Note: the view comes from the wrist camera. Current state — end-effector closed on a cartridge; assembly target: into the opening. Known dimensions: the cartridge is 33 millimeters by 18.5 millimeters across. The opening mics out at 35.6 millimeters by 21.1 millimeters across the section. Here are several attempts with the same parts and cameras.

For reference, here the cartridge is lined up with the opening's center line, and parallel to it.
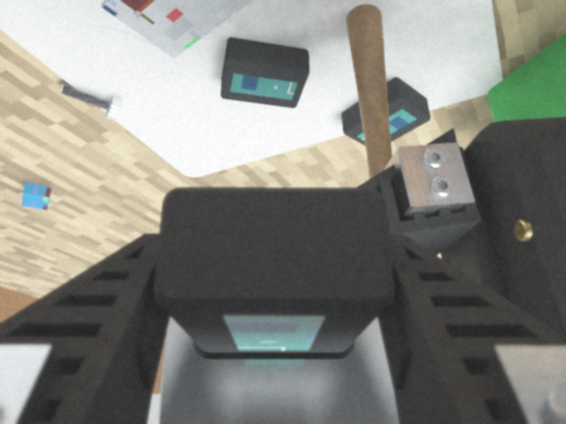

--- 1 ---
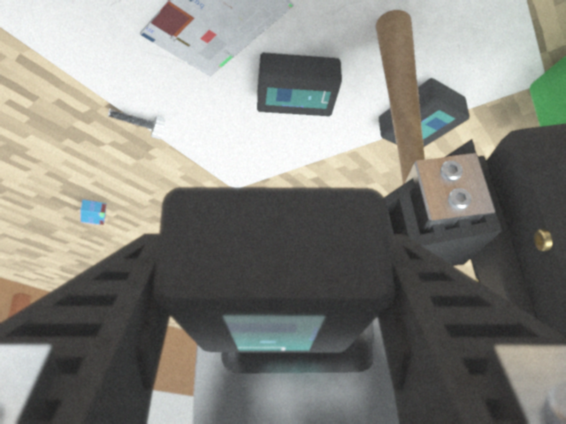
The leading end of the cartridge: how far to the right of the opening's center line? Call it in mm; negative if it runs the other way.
-4.5
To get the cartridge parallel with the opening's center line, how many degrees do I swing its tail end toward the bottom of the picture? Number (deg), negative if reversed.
0.0
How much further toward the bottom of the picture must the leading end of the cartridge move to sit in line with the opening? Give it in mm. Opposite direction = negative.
2.2
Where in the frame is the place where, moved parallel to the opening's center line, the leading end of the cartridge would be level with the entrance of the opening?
(277, 317)

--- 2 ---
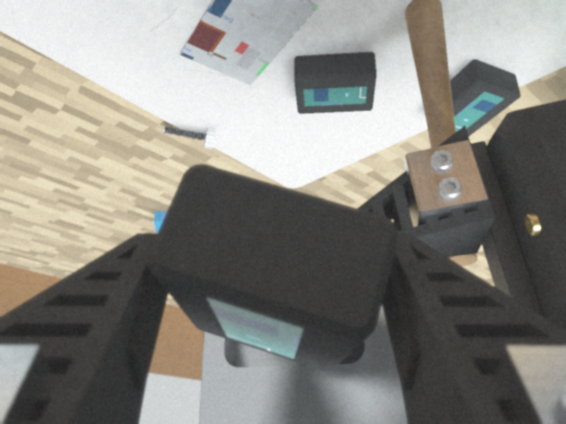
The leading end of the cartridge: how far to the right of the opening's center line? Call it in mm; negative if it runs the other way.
0.0
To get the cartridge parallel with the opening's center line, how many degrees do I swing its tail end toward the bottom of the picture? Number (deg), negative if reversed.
0.3
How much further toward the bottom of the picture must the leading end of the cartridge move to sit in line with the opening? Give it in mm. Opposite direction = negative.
0.0
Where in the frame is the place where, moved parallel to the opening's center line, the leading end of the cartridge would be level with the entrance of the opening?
(291, 321)

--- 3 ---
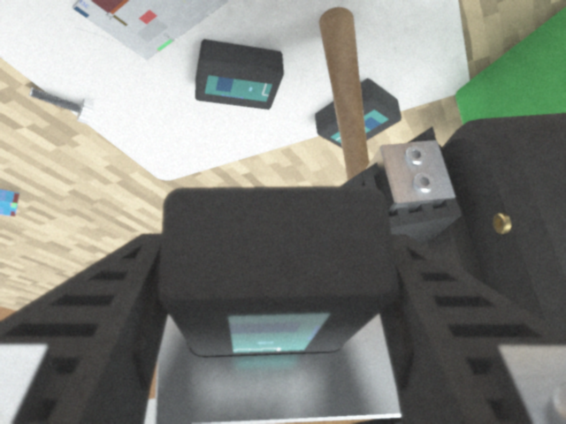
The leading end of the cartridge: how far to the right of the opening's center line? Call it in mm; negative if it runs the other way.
0.0
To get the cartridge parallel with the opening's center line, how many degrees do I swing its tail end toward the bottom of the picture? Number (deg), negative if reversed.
0.2
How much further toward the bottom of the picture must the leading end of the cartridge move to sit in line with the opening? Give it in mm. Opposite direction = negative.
-1.3
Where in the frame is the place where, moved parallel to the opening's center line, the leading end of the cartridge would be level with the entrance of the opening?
(266, 313)

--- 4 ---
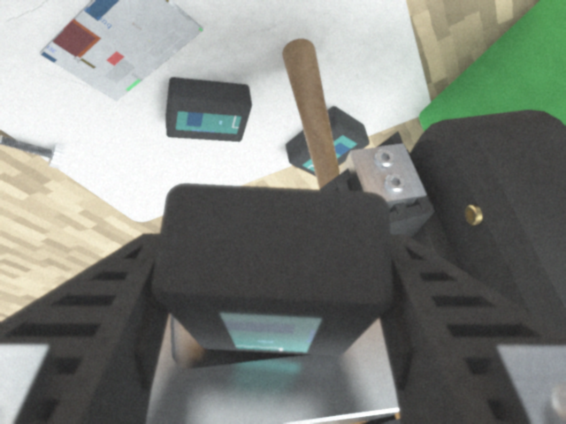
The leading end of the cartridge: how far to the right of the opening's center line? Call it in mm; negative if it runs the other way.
5.2
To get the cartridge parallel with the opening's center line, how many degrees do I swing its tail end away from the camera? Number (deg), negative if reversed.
5.9
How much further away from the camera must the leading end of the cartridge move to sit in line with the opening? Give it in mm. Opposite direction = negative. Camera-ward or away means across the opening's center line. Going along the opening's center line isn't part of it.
-0.9
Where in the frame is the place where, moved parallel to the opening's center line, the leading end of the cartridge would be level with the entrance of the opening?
(273, 312)

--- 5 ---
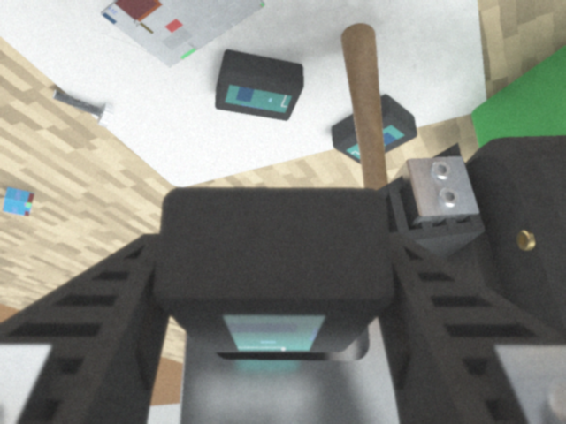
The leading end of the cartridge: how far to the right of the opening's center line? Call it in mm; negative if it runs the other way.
-4.2
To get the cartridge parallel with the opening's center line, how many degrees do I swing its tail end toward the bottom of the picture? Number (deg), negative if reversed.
-1.6
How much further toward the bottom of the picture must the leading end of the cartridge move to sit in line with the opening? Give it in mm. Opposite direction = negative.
-0.2
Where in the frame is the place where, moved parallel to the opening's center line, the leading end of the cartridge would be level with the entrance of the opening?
(273, 314)

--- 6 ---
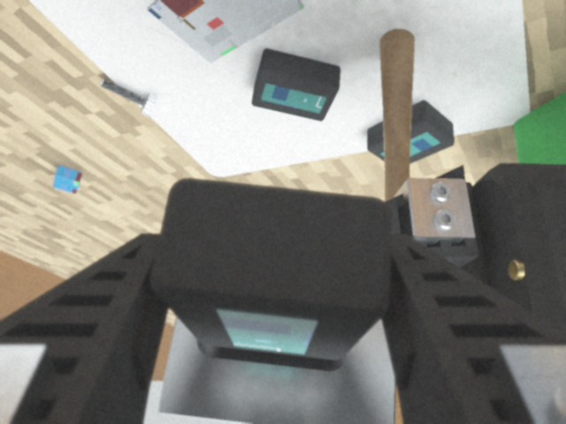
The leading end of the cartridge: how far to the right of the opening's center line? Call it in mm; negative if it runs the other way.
0.0
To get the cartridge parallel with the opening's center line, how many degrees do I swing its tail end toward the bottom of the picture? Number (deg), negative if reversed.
0.1
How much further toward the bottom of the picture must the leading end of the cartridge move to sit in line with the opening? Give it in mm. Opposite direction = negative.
0.0
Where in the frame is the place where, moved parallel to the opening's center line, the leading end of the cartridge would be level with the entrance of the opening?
(274, 319)
